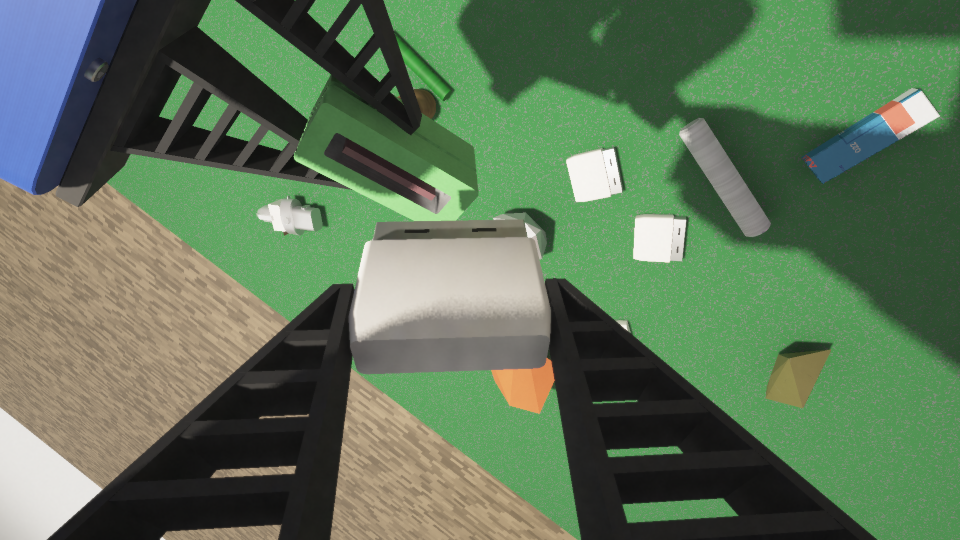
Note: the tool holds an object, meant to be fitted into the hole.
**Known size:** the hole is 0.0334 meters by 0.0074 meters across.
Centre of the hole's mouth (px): (390, 176)
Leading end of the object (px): (451, 232)
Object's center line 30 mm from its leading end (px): (451, 335)
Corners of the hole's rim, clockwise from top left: (336, 131), (452, 197), (437, 214), (322, 154)
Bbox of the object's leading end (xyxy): [375, 218, 524, 245]
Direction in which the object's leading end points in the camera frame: [-0.05, -0.67, 0.74]
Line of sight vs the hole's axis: 36 deg
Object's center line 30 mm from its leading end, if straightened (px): (454, 344)
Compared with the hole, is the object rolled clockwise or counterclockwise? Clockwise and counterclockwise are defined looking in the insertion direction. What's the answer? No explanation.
Counterclockwise
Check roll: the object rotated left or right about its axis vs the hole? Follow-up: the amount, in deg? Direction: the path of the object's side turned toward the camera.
Left, 37 deg
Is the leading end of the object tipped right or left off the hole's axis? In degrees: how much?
Right, 1 deg
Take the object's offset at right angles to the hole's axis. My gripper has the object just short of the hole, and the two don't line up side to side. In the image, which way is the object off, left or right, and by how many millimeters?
Right, 14.9 mm
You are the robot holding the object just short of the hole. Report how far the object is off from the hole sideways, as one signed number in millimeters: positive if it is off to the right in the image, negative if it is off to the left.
+14.9 mm
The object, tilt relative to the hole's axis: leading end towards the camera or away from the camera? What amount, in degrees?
Away, 5 deg
